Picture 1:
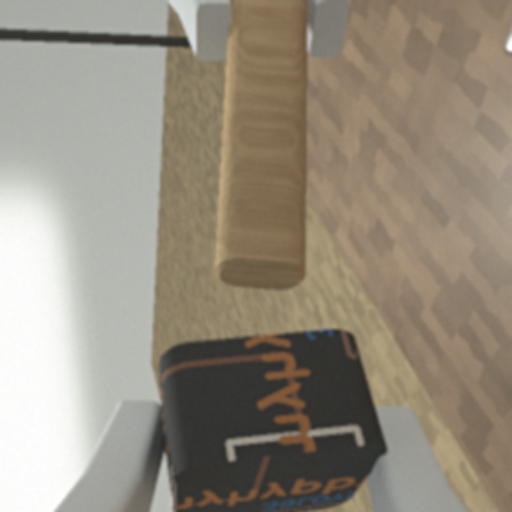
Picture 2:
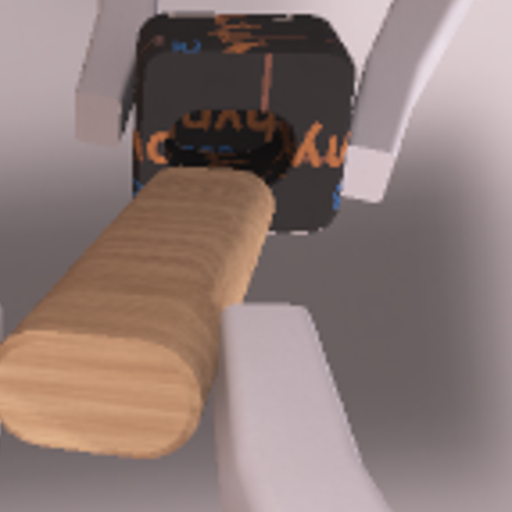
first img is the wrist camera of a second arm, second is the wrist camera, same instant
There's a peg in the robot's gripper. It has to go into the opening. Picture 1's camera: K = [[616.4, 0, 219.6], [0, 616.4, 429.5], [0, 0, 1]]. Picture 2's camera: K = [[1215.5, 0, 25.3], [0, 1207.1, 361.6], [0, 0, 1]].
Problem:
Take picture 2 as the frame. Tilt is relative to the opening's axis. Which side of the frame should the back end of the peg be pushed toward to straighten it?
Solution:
Right
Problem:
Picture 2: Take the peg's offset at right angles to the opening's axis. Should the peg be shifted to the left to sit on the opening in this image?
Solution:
No
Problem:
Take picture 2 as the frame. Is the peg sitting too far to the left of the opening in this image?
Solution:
Yes
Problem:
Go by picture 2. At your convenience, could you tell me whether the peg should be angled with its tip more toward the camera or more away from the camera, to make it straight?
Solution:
Toward
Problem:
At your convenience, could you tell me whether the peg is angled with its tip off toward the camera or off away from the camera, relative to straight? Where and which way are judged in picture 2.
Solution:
Away
